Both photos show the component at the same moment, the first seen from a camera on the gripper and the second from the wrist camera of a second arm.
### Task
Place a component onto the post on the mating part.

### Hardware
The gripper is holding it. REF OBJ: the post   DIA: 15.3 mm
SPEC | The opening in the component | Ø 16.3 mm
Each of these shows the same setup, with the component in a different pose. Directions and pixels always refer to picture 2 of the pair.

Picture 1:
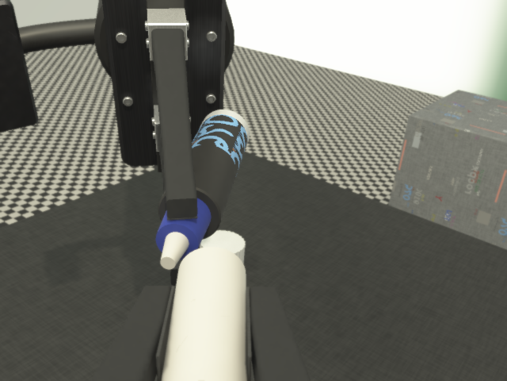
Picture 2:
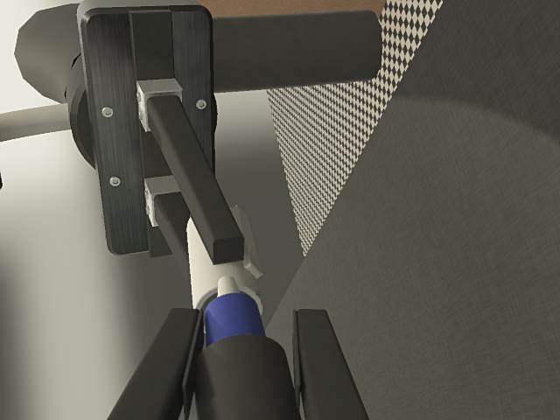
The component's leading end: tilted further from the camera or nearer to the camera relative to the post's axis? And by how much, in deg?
9 degrees nearer
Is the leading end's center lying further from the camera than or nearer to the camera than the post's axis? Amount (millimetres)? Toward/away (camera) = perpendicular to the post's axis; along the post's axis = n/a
14 mm further
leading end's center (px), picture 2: (228, 312)
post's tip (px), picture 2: (226, 281)
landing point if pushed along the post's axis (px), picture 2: (229, 316)

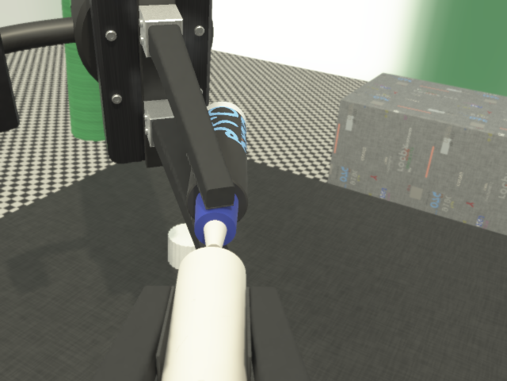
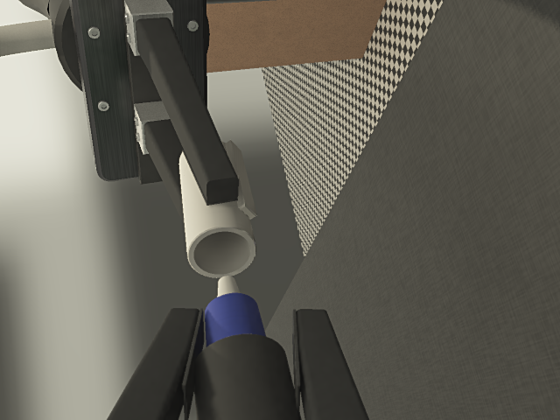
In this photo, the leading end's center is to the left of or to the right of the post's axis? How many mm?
0 mm
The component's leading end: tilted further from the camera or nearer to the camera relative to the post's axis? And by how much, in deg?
0 degrees
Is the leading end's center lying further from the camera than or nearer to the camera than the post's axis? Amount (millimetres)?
0 mm
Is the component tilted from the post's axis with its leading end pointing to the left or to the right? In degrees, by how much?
0 degrees
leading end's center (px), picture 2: (222, 253)
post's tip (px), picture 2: (226, 281)
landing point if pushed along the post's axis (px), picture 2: (226, 281)

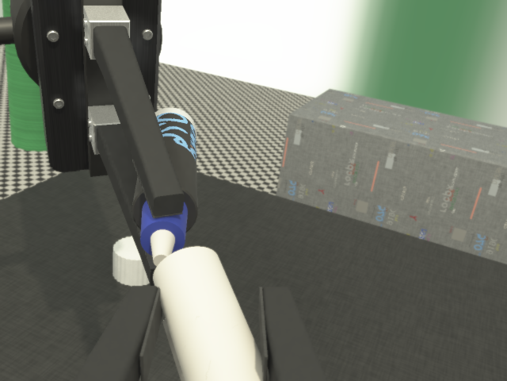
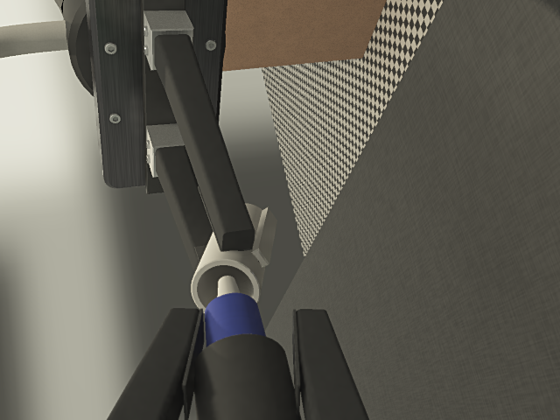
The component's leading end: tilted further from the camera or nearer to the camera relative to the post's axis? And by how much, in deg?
19 degrees nearer
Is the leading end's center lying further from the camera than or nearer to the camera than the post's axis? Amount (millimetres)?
7 mm further
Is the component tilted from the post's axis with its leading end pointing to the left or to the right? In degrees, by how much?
12 degrees left
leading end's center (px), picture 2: (225, 291)
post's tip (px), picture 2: (226, 281)
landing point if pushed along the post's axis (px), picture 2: (226, 301)
